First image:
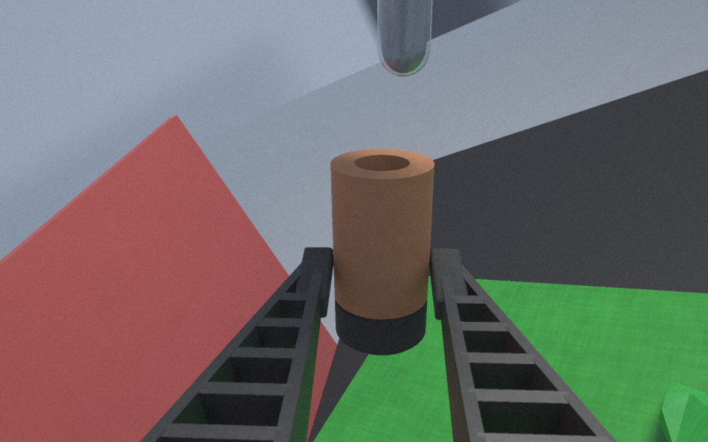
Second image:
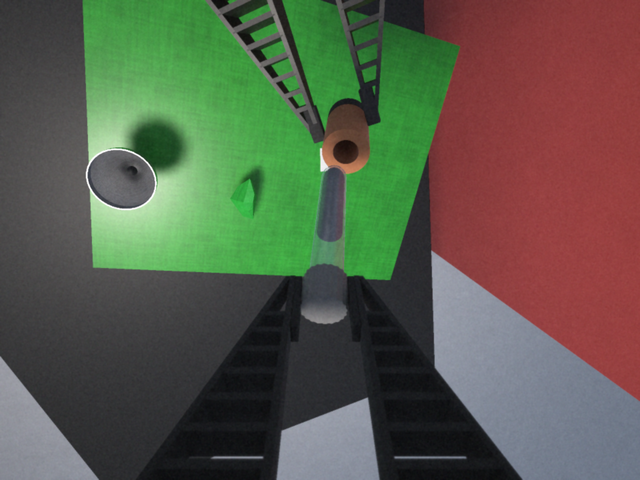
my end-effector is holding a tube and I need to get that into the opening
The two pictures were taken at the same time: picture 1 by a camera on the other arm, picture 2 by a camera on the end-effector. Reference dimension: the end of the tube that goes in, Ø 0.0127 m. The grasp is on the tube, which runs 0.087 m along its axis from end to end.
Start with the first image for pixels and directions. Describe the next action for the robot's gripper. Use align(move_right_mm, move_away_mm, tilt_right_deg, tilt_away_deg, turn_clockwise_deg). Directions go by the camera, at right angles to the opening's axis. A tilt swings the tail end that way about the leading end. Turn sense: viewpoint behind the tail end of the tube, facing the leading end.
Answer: align(-4.9, 1.5, 0, -2, 0)
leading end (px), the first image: [403, 76]
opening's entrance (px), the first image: [382, 162]
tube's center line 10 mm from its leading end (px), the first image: [404, 32]
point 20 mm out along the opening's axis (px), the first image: [382, 85]
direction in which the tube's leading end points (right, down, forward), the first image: [0.01, 0.94, 0.35]
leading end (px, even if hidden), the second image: [334, 171]
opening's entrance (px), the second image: [345, 152]
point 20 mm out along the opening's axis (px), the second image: [344, 169]
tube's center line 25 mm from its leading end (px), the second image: [332, 199]
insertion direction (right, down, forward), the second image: [0.09, -0.64, 0.76]
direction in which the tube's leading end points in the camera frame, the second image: [0.07, -0.67, 0.74]
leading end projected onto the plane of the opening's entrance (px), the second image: [336, 152]
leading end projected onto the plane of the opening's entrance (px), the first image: [401, 164]
